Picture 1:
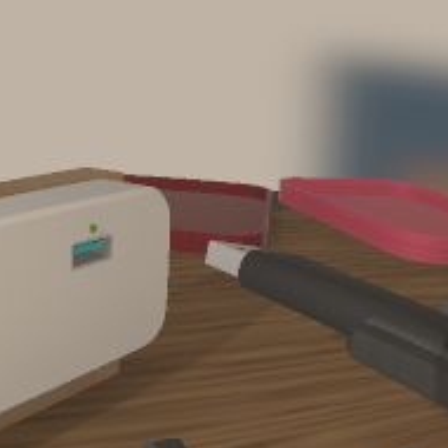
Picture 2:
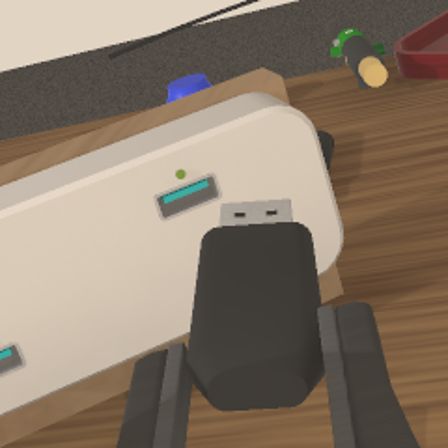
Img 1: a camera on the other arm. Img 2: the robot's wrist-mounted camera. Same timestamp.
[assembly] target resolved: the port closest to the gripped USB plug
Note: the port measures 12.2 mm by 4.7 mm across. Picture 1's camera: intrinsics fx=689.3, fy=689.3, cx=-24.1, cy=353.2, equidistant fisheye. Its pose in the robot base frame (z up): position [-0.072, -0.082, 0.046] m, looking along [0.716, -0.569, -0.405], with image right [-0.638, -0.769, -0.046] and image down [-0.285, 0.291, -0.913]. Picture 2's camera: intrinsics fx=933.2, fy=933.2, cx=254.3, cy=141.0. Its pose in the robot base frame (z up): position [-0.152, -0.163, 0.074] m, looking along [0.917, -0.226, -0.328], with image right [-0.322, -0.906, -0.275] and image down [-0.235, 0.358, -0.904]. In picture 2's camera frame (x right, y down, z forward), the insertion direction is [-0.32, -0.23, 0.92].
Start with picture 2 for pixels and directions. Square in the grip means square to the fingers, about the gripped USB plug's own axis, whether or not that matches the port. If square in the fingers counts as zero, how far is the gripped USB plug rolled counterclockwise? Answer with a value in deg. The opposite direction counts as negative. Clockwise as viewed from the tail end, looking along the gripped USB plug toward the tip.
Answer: -12
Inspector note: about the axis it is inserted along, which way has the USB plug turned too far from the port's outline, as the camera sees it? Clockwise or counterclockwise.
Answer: clockwise
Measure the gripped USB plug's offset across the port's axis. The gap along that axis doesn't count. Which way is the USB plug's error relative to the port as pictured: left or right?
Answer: Right
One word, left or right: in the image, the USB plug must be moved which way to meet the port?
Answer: left
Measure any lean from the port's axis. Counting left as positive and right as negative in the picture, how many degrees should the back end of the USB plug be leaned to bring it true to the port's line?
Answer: -19°
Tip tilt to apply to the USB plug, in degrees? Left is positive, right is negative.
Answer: +19°
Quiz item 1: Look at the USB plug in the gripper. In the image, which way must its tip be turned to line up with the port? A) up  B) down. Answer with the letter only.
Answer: B
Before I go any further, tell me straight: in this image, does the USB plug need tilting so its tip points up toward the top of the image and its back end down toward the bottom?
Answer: No
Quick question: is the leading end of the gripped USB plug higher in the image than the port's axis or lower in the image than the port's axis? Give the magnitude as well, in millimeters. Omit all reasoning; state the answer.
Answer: 5.9 mm higher
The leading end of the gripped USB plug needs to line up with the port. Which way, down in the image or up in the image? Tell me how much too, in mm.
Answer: 5.9 mm down
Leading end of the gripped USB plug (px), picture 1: (229, 254)
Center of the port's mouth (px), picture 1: (92, 251)
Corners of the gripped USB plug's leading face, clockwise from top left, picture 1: (208, 239), (254, 246), (249, 268), (203, 263)
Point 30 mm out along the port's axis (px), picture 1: (211, 282)
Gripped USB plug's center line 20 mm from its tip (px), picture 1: (303, 284)
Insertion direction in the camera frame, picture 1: [-0.64, -0.29, 0.72]
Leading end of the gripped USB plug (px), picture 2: (256, 212)
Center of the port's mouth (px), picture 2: (188, 196)
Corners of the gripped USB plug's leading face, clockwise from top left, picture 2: (220, 202), (290, 198), (292, 222), (222, 226)
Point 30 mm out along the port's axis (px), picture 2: (232, 247)
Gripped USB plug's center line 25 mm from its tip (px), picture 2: (257, 281)
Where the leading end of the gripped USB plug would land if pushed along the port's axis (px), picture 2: (208, 166)
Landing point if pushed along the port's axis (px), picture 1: (109, 226)
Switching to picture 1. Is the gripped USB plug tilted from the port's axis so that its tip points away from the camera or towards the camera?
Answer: Away
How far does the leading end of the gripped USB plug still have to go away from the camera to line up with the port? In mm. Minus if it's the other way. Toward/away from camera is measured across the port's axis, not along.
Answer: -4.0
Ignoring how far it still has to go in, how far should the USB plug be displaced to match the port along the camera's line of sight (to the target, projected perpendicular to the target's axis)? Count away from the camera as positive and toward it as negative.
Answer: -4.0 mm
